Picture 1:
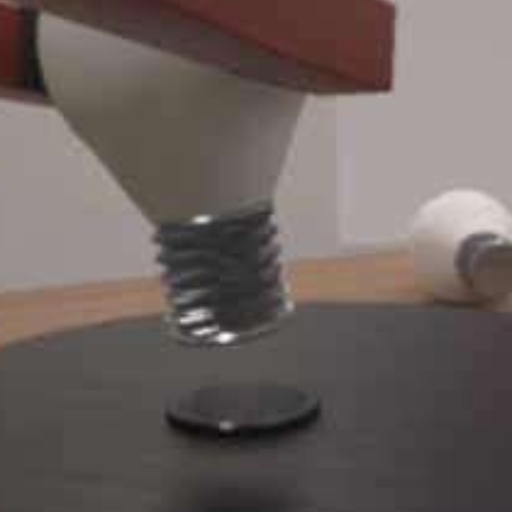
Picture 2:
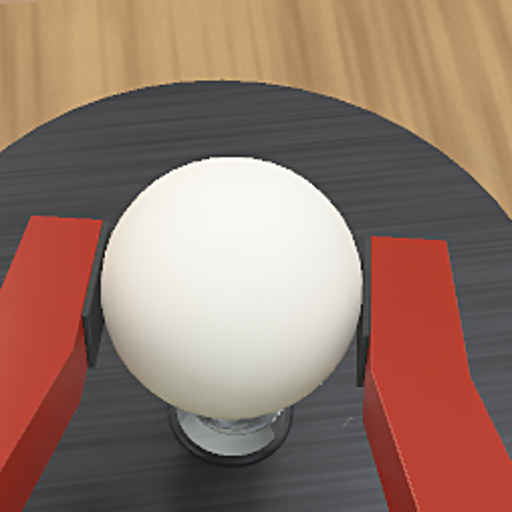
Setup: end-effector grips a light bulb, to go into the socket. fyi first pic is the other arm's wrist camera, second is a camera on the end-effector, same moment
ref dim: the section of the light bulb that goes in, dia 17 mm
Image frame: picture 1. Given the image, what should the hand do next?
Tilt the light bulb's top 8 degrees right and 3 degrees away from the camera, pivoting on its lower end. Move the light bulb 0.0011 m right and 0.0019 m away from the camera. Then slide it straight in.
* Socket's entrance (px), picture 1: [243, 400]
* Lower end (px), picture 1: [232, 327]
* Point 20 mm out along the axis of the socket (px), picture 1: [238, 257]
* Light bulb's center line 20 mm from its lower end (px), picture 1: [205, 181]
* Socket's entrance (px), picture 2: [231, 405]
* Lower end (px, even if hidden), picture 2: [236, 386]
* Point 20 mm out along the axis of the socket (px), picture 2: [238, 346]
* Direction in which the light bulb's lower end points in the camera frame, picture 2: [0.05, 0.41, 0.91]
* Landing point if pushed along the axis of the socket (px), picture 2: [232, 416]
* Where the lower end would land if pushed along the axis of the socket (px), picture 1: [235, 405]
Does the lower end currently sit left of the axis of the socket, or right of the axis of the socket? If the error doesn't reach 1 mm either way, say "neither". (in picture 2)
neither
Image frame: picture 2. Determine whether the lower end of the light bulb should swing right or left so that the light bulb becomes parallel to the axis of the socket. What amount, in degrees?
4 degrees left
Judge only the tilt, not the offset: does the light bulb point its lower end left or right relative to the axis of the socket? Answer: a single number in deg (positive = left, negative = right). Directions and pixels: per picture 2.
-4
